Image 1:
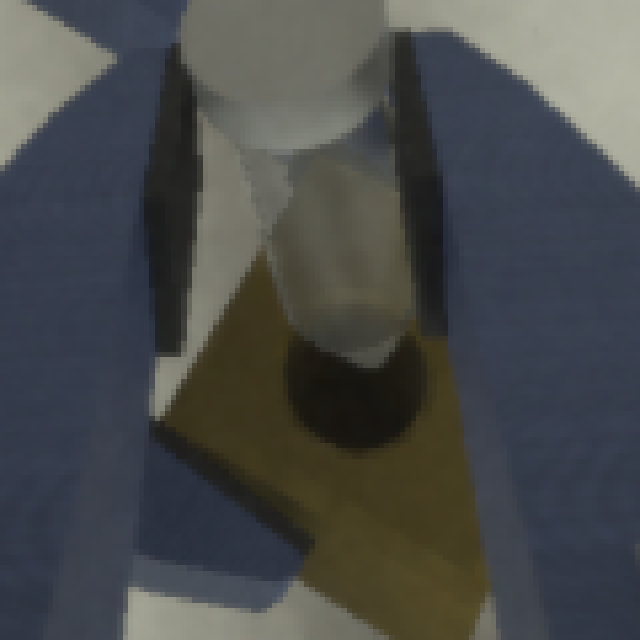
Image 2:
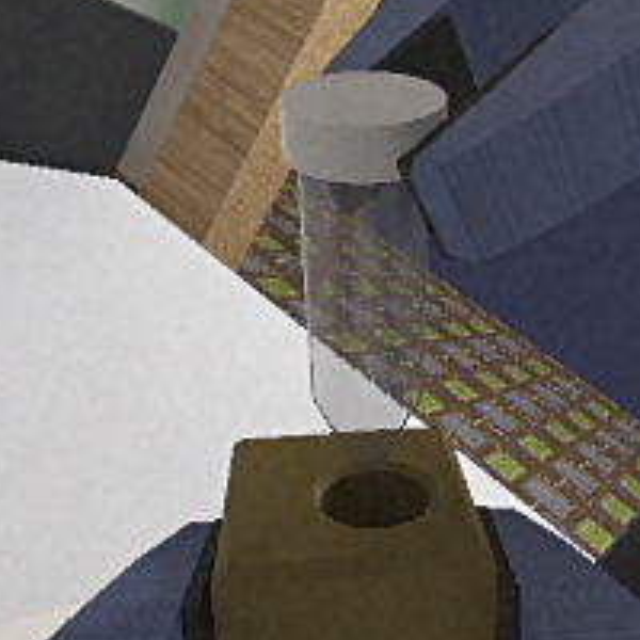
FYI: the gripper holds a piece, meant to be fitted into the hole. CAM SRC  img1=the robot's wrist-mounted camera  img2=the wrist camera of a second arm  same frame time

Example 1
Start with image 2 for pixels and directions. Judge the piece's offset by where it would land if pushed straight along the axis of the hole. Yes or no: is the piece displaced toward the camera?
No
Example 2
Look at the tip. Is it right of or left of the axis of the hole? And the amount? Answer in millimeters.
left, 1.1 mm
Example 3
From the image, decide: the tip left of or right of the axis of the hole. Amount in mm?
left, 1.1 mm
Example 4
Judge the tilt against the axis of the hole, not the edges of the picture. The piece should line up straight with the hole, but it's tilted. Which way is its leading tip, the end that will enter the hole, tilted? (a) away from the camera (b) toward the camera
a
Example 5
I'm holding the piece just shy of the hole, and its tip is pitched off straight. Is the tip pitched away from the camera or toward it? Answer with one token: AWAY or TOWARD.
AWAY
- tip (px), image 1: (371,351)
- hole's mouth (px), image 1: (356,368)
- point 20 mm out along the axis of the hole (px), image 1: (365,299)
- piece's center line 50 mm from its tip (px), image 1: (306,109)
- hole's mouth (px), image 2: (375,492)
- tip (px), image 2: (367,463)
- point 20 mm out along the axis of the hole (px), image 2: (372,387)
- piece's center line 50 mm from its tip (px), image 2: (364,201)
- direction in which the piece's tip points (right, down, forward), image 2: [0.00, 0.84, 0.55]
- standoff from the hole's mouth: 4.8 mm
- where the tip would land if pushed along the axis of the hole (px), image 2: (368,488)
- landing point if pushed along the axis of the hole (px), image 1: (369,367)
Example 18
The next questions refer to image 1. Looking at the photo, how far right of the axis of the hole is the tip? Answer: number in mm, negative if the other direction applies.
+1.7
